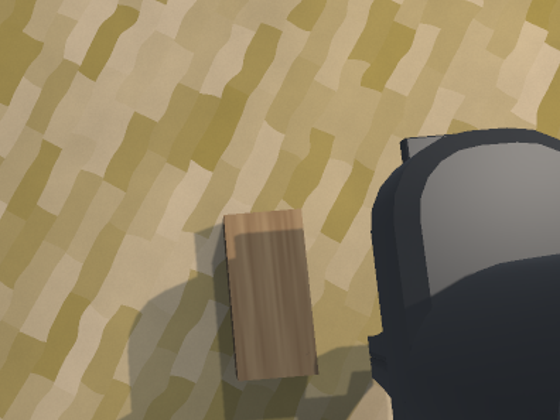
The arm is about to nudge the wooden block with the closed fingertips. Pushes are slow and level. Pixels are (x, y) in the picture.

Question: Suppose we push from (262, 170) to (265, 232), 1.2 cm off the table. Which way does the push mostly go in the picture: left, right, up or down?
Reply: down

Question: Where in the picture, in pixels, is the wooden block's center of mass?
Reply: (267, 293)

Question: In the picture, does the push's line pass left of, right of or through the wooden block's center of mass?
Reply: Through it

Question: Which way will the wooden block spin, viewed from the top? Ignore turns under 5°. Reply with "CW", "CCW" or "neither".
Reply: neither
